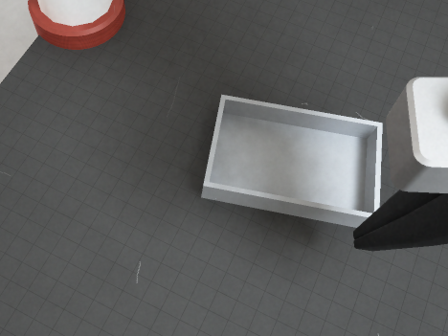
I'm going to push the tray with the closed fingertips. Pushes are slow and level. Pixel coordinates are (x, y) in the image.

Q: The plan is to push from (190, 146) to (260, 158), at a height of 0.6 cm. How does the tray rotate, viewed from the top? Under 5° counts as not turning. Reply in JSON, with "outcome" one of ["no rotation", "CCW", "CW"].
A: {"outcome": "no rotation"}
